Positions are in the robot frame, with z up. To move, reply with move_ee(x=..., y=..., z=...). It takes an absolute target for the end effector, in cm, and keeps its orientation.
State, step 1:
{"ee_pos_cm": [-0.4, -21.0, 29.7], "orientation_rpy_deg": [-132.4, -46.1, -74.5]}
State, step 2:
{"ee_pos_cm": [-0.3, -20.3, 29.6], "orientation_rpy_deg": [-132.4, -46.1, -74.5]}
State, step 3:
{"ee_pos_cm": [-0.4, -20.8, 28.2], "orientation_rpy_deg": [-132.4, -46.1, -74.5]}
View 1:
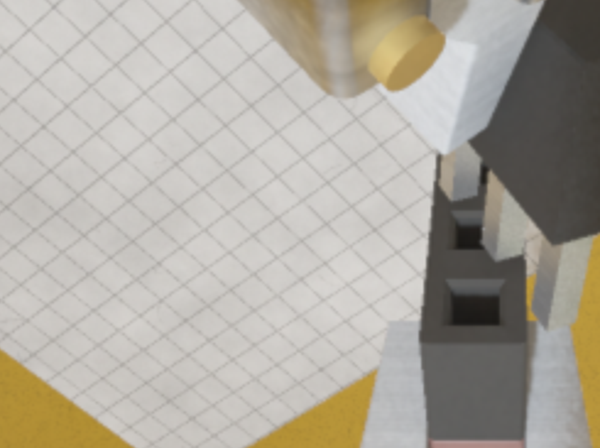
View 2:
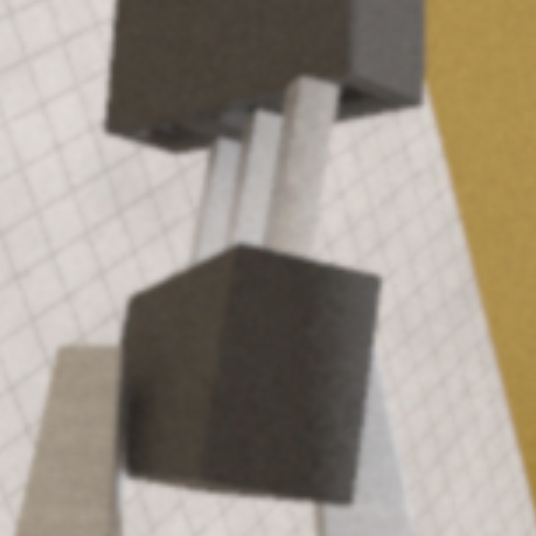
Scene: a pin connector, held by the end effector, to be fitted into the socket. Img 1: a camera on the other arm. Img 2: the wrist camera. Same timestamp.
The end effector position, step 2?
[-0.3, -20.3, 29.6]

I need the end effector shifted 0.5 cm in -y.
move_ee(x=-0.4, y=-21.3, z=28.2)

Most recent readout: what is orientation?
[-132.4, -46.1, -74.5]
